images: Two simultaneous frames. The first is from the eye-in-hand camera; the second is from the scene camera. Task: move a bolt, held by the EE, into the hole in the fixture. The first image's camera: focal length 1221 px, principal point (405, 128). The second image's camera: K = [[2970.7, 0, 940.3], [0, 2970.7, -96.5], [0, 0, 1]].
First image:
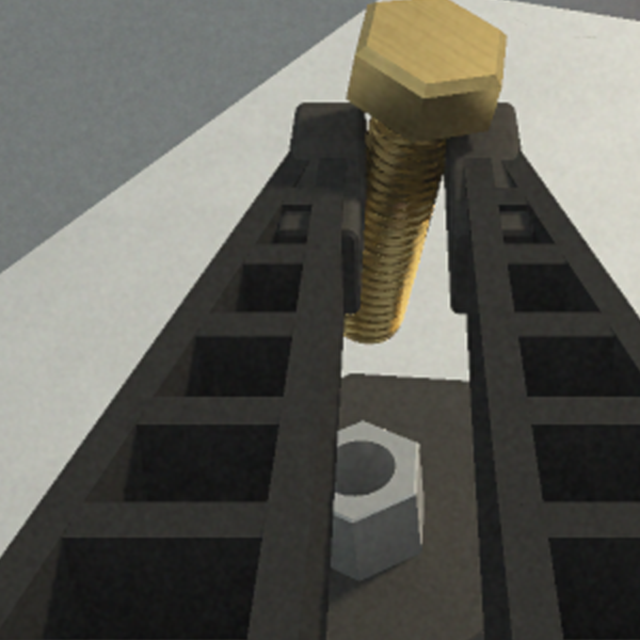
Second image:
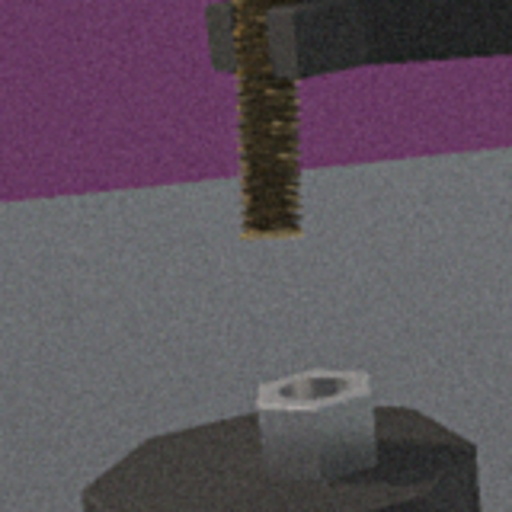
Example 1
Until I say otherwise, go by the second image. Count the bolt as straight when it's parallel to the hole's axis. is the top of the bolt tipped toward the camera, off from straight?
no
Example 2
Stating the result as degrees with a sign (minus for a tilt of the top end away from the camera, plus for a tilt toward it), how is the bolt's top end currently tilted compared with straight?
-18.9°
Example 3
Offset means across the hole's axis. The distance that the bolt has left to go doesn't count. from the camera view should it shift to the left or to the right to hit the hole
to the right
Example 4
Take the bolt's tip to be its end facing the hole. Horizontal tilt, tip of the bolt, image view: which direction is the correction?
Right
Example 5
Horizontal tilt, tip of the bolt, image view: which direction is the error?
Left
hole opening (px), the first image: (357, 467)
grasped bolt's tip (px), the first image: (365, 315)
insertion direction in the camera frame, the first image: [0.07, 0.87, 0.49]
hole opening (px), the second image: (314, 388)
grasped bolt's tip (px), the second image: (271, 238)
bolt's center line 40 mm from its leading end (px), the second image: (265, 15)
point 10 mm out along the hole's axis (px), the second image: (310, 334)
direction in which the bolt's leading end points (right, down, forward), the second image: [0.06, 0.98, -0.16]
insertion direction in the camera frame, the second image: [0.05, 0.98, 0.17]
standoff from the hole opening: 28.3 mm
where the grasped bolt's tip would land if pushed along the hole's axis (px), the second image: (285, 390)
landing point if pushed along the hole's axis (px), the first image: (379, 449)
